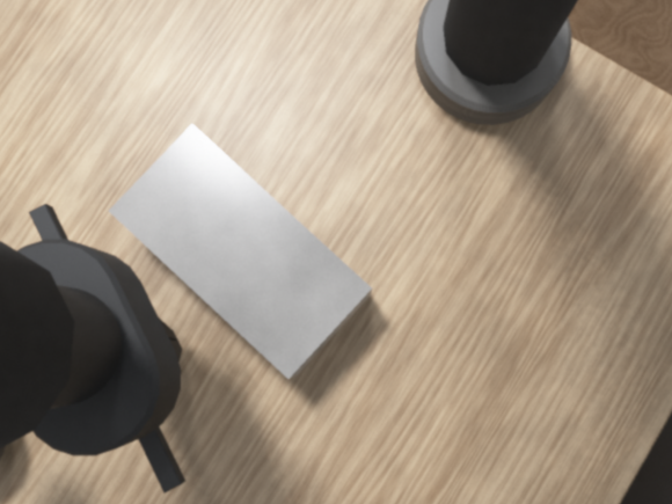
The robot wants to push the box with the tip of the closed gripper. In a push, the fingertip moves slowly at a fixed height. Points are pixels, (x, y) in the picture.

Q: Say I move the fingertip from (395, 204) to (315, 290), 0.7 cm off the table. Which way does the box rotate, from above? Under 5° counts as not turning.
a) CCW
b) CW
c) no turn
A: b
